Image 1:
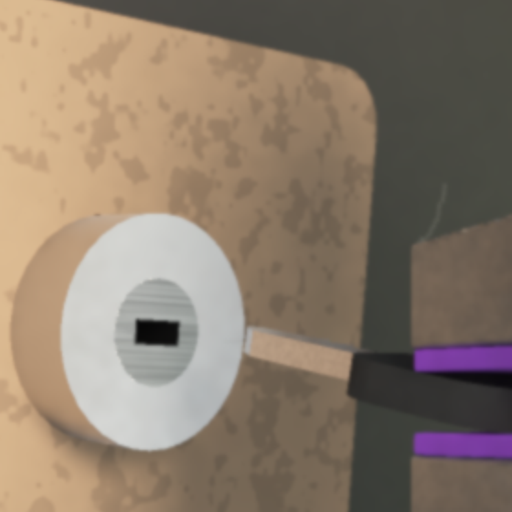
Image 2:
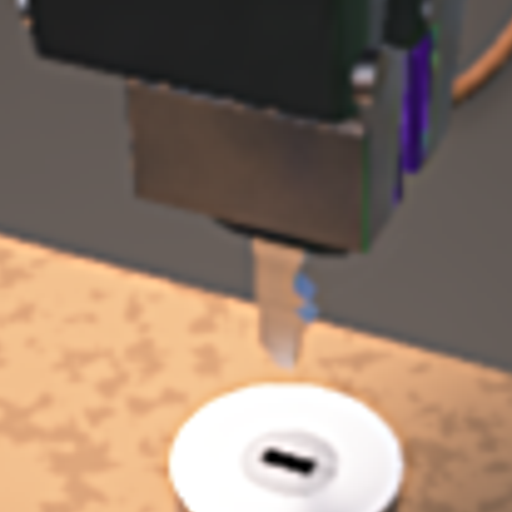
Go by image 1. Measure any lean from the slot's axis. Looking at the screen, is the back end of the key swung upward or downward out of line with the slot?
downward
